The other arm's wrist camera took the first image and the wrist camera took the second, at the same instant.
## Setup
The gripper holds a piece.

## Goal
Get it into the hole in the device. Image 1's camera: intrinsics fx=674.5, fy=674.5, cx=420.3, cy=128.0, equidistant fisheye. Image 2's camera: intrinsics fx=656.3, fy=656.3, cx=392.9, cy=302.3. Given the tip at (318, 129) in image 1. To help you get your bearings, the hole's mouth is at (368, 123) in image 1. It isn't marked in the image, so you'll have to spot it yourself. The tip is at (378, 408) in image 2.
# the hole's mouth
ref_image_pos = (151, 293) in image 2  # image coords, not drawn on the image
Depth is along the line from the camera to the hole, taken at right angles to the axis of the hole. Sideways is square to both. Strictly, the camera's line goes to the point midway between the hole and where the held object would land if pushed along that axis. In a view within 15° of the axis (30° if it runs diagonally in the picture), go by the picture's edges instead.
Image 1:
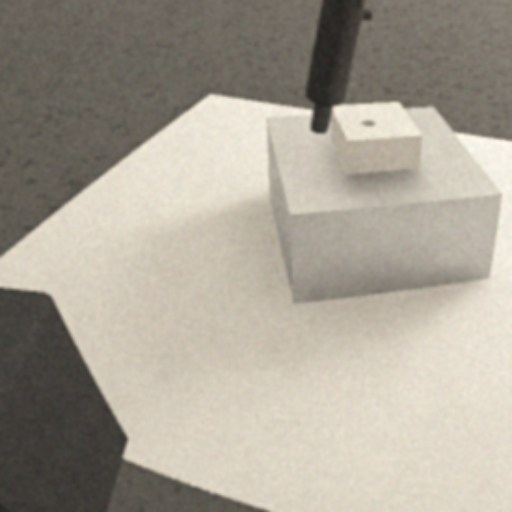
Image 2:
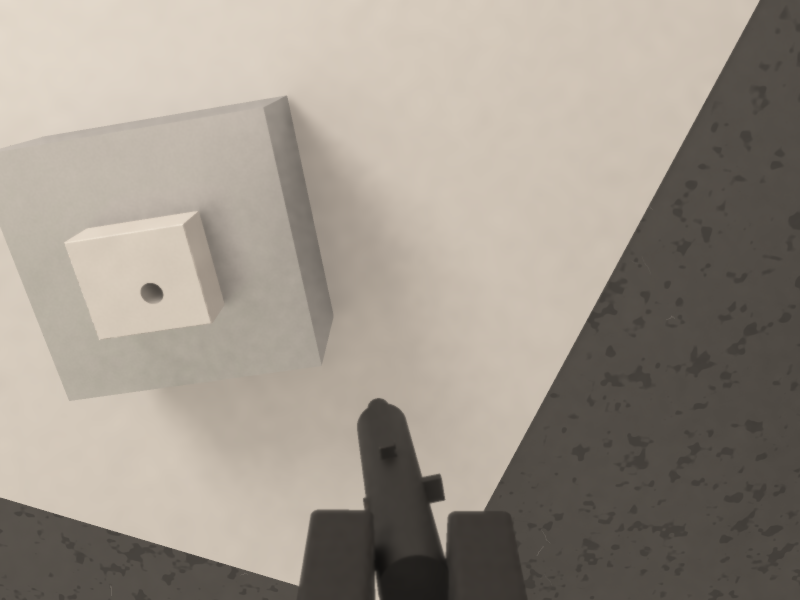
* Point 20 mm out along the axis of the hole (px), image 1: (370, 78)
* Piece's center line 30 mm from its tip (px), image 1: (335, 42)
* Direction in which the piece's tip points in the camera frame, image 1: [-0.23, 0.84, 0.48]
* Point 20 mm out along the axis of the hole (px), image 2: (125, 320)
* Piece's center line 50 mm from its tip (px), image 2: (398, 507)
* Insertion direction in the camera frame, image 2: [0.01, -0.37, 0.93]
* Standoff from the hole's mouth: 29 mm
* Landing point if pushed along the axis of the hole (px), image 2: (381, 359)
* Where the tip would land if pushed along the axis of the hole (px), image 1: (318, 208)

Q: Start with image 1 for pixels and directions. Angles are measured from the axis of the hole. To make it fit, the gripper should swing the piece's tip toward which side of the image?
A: Right

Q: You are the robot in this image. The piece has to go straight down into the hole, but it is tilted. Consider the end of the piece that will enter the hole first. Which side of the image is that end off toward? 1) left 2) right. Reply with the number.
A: 1

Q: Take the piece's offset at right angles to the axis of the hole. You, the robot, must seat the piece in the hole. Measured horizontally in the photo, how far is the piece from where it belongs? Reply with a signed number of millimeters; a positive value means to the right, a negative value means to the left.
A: -18 mm

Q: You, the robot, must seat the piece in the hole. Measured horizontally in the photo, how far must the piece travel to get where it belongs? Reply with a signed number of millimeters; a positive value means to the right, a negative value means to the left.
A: +18 mm

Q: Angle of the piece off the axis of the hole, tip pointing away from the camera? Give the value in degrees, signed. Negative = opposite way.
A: +6

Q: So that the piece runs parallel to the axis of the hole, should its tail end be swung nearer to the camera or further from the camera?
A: Further

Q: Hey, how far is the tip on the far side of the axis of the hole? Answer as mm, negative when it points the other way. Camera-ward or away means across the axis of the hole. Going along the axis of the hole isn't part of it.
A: -69

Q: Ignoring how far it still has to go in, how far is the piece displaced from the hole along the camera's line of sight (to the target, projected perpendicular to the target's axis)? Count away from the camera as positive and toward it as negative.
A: -69 mm

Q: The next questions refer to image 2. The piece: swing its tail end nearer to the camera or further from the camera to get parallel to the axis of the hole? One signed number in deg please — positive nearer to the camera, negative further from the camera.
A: -11

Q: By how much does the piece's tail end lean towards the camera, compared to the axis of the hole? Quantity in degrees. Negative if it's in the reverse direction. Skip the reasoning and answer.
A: +11

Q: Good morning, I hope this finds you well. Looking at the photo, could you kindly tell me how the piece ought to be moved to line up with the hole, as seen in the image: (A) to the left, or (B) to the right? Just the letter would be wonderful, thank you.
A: A
